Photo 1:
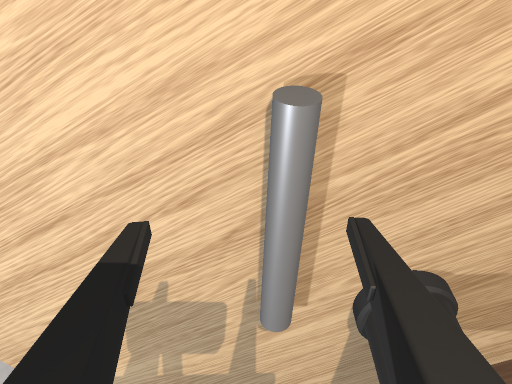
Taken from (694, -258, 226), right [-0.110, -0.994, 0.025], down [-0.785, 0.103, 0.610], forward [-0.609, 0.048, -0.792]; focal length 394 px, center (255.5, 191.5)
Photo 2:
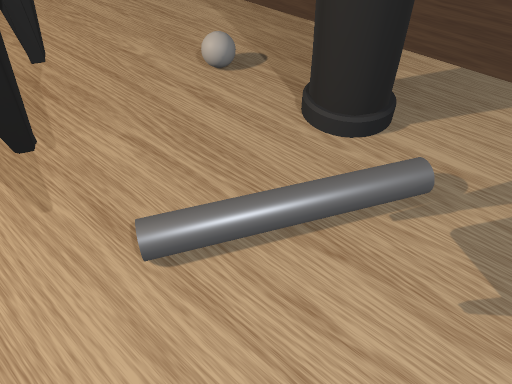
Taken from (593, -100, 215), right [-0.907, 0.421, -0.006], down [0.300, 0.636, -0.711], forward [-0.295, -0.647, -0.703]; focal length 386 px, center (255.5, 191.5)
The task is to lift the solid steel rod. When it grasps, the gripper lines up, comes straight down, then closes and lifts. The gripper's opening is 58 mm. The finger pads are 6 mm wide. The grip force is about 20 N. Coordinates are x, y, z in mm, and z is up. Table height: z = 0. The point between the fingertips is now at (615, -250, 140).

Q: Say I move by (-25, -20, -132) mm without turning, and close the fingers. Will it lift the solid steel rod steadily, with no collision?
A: No.

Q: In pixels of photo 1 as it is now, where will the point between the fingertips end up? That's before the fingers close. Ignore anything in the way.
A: (285, 103)

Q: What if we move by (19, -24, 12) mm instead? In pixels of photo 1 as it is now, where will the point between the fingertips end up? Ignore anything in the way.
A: (338, 190)

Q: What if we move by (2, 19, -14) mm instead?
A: (190, 198)
